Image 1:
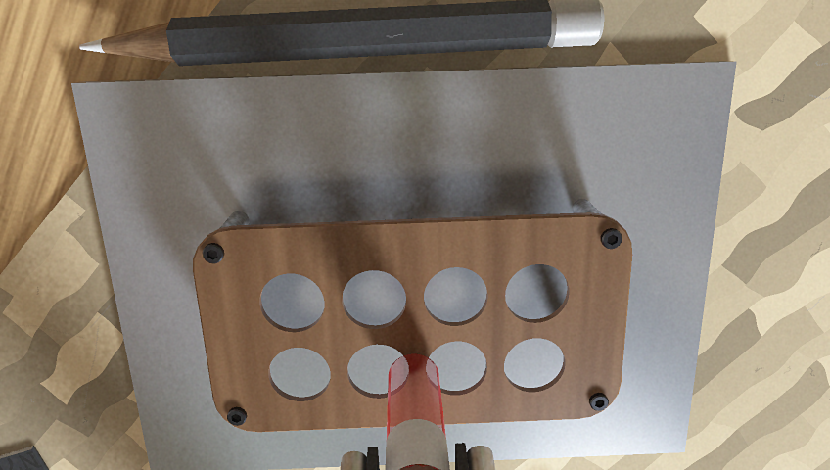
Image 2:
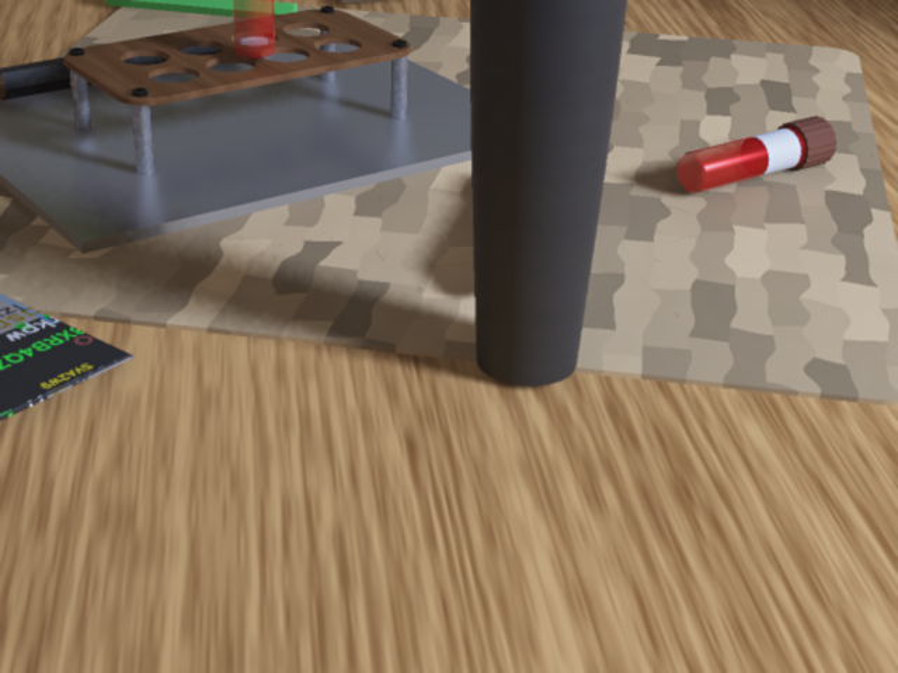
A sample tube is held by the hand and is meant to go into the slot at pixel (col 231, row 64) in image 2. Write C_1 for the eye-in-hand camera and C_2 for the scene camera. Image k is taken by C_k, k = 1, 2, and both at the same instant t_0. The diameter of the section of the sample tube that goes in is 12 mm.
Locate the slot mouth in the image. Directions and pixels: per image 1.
(378, 371)

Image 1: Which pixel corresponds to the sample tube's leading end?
(413, 374)

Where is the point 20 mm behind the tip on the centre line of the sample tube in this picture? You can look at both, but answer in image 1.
(415, 426)

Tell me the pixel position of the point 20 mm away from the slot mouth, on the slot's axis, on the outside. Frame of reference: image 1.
(375, 422)

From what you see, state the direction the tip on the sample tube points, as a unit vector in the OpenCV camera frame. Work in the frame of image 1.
[-0.02, -0.33, 0.94]

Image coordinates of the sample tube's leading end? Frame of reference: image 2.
(255, 52)

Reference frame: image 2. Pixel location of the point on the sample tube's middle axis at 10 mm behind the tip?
(254, 20)

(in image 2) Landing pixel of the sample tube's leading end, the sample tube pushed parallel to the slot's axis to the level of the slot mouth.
(255, 59)

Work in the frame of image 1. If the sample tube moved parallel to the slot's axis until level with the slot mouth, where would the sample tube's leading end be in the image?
(413, 369)

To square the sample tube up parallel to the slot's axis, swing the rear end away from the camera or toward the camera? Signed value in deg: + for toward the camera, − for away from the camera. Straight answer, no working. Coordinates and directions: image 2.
0

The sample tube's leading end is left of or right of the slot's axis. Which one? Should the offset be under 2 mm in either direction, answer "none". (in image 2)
right

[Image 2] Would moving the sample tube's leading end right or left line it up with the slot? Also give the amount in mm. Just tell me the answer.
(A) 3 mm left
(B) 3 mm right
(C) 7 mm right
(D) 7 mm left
D

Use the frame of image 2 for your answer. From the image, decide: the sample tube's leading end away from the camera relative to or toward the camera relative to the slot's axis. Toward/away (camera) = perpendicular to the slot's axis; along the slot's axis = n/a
away

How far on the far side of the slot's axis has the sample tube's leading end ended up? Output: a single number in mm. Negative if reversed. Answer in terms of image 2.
4
